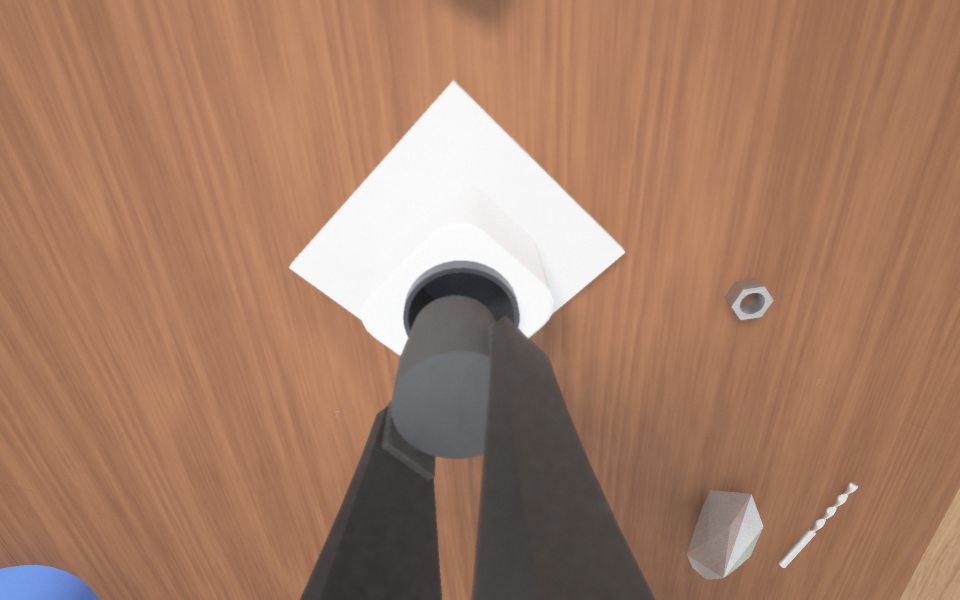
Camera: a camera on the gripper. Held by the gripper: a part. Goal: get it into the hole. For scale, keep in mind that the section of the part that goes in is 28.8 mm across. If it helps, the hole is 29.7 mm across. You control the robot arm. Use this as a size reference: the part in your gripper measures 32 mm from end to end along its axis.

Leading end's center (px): (455, 333)
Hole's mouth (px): (461, 319)
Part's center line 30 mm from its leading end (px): (459, 402)
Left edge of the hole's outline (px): (408, 320)
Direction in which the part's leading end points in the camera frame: [-0.07, -0.47, 0.88]
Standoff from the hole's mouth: 4 mm
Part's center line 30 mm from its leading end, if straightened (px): (454, 405)
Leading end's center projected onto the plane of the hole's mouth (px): (455, 325)
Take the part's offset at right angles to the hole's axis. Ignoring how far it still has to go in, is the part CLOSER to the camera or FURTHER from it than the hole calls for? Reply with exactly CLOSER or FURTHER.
FURTHER
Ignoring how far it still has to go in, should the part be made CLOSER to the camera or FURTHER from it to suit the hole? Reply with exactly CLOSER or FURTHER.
CLOSER
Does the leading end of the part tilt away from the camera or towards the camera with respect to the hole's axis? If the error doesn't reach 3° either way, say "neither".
neither
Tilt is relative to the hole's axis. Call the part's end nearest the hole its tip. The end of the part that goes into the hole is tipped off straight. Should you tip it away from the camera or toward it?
toward
